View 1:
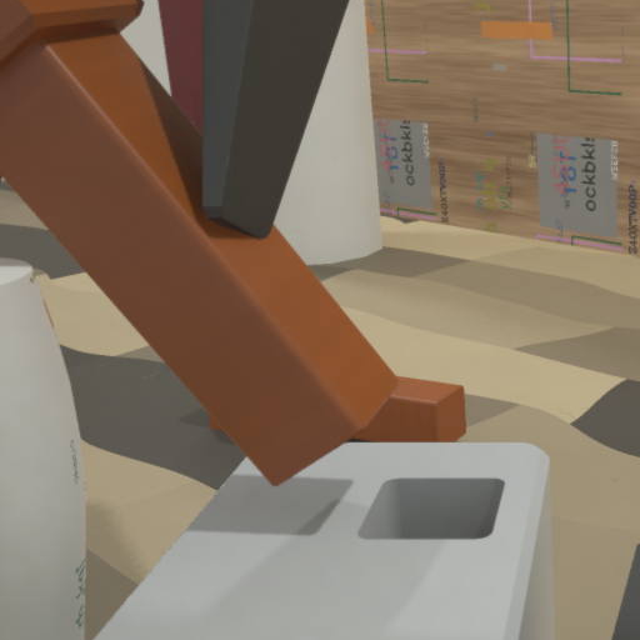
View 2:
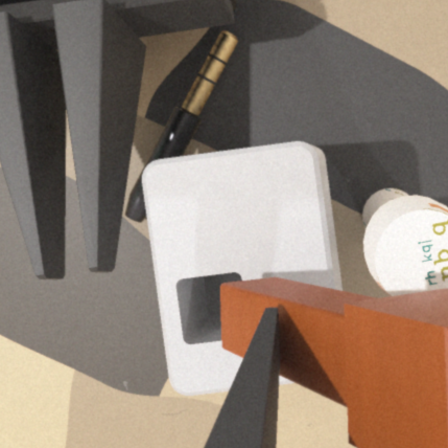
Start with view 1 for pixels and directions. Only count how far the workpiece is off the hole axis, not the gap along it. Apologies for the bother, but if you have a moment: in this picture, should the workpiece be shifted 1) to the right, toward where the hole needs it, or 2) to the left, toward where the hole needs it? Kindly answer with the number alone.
1
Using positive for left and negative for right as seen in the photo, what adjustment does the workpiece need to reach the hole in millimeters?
-11 mm
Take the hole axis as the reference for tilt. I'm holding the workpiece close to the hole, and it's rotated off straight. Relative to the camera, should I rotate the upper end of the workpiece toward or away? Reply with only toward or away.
toward
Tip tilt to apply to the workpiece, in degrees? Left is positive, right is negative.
+33°
